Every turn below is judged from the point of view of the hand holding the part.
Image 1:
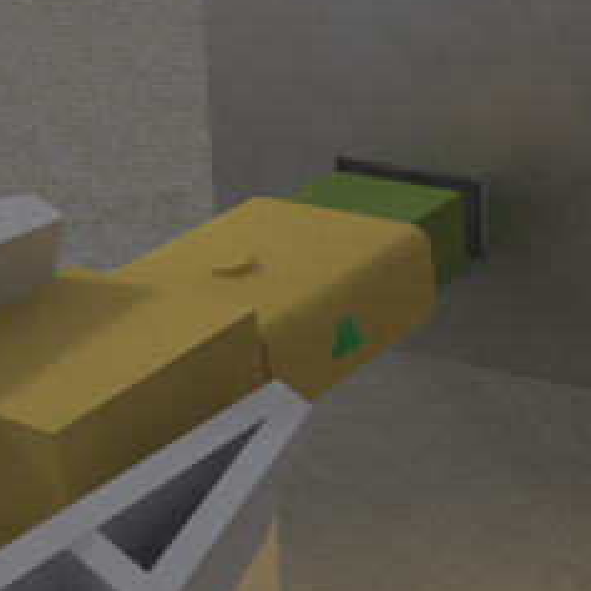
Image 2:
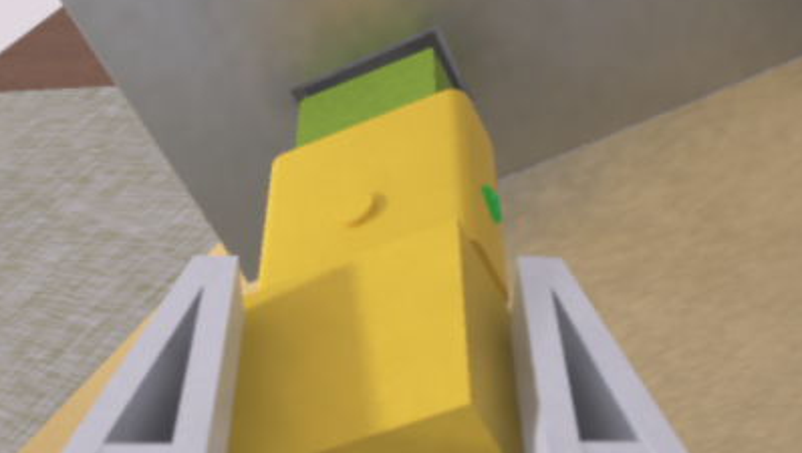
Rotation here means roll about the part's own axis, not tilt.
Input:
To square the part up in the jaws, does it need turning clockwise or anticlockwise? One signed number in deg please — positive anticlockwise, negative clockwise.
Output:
-26

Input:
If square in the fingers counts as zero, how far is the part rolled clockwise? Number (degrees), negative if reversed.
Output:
-26
